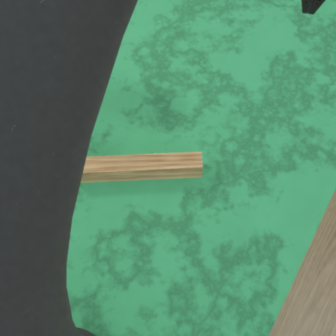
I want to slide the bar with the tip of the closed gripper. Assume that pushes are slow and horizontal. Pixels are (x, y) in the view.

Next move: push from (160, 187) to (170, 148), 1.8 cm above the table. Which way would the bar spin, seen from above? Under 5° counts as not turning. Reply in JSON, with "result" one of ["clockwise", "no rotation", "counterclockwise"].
{"result": "counterclockwise"}
